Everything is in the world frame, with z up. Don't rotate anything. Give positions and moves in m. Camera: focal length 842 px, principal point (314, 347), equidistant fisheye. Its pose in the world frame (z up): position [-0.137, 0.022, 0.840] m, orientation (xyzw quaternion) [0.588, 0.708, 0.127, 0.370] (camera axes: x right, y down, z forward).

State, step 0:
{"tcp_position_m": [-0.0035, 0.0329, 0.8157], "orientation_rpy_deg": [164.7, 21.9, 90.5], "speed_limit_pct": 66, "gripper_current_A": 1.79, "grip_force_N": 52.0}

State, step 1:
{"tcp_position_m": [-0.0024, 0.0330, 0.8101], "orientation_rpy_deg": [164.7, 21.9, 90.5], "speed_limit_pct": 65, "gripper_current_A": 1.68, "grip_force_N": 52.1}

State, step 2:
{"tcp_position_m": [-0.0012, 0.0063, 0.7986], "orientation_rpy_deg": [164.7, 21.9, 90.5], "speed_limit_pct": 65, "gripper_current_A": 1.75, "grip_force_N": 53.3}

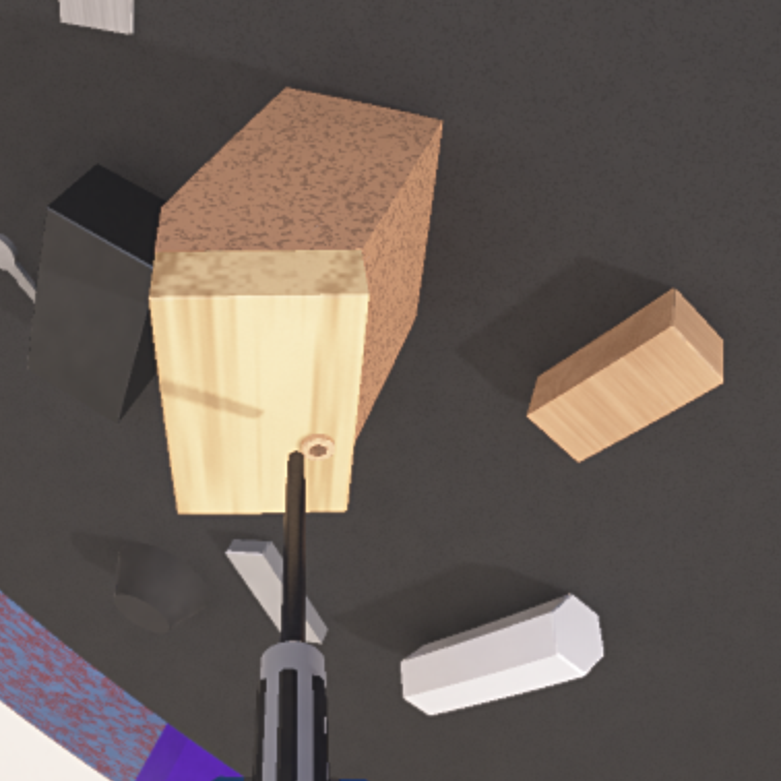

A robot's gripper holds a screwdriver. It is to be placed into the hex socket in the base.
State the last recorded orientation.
[164.7, 21.9, 90.5]

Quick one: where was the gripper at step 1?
[-0.0024, 0.0330, 0.8101]
